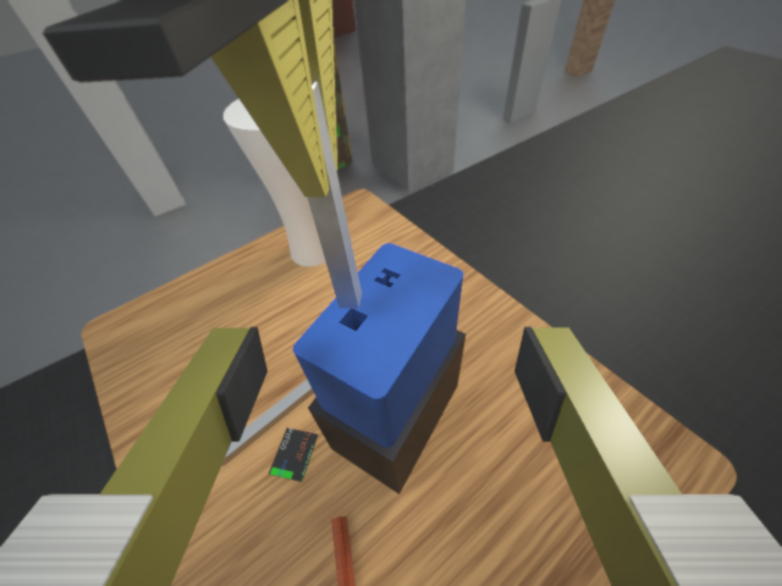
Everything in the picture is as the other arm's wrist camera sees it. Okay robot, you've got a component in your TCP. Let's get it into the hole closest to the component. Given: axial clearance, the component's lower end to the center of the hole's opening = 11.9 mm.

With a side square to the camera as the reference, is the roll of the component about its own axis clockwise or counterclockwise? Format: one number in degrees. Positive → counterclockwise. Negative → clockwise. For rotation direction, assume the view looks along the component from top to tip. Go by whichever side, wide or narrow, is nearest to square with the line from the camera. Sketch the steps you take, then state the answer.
Across its tip, its midline runs from [342, 301] to [359, 301]
Square to the camera, that would run from [342, 303] to [359, 299]
So it's rolled about 21° clockwise
So: -21
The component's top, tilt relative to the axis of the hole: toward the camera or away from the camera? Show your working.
If it were straight, the component would be seen about 40° from end-on
It's seen about 43° from end-on
Its top leans 43 - 40 = 3° away from the camera, so its tip points toward the camera
So: Away
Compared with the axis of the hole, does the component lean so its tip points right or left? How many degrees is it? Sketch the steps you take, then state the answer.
Tip at [350, 301]
50 mm back along its center line: [326, 203]
If it were straight, that would be at [329, 208]
The difference has a component of 1.3 px left
At about 3.0 px/mm, that's 1.3 / 3.0 = 0.4 mm
Its top leans asin(0.4 / 50) = 0° that way
So: 0 degrees
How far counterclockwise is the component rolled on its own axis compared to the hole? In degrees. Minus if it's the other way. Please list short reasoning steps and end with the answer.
Across its tip, its midline runs from [342, 301] to [359, 301]
Matched to the hole, that would run from [343, 298] to [358, 304]
So it's rolled about 25° counterclockwise
So: 25
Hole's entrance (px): [353, 319]
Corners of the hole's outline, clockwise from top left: [351, 307], [368, 315], [356, 331], [338, 322]
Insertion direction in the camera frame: [0.06, 0.64, 0.76]
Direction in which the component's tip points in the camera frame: [0.08, 0.68, 0.73]
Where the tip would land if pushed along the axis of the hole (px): [354, 317]
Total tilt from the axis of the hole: 3 degrees
